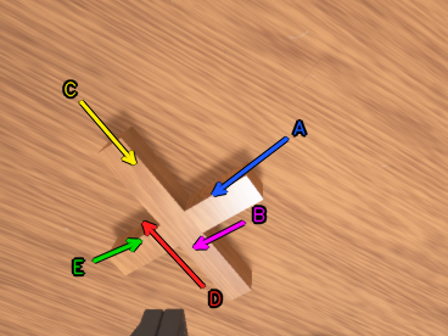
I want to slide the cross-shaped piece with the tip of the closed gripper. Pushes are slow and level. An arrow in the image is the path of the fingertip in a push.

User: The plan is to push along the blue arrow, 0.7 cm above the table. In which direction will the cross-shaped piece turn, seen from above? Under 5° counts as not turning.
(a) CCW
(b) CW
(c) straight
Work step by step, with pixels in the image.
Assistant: The push goes from (286, 138) to (214, 193).
In the image, it goes mostly left.
The center of mass is at (184, 220).
The push's line passes through the center of mass.
Pushing left, through the center of mass, slides it with almost no turn.
Answer: c
